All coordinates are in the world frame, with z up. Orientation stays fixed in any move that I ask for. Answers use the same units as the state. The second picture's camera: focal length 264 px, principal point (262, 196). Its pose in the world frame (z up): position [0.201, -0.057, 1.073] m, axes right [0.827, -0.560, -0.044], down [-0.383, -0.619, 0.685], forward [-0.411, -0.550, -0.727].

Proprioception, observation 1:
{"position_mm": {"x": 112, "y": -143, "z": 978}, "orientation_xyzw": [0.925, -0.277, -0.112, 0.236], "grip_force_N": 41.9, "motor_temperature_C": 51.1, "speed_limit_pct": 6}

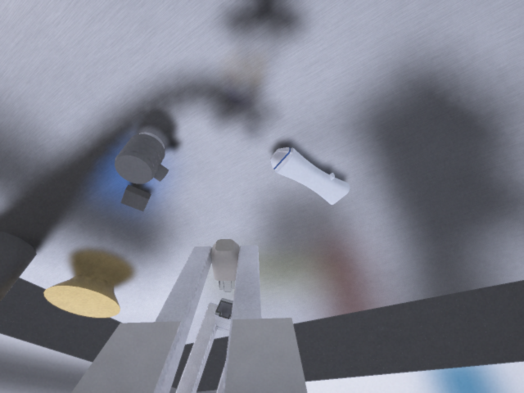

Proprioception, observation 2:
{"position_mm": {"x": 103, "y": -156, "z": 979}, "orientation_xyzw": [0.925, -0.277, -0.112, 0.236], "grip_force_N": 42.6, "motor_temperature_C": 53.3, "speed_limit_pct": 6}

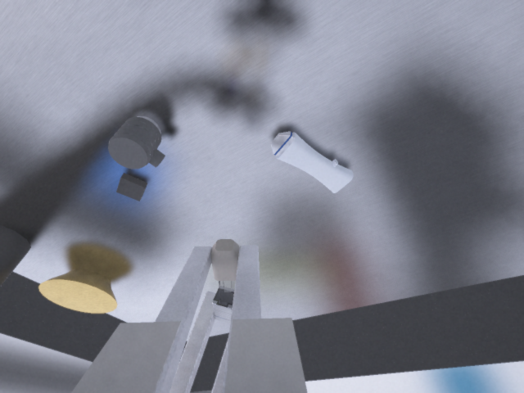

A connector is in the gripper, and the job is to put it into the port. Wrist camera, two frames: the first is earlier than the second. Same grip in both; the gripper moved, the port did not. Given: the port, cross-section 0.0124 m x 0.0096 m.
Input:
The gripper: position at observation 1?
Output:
{"x": 112, "y": -143, "z": 978}

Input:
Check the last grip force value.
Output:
42.6 N
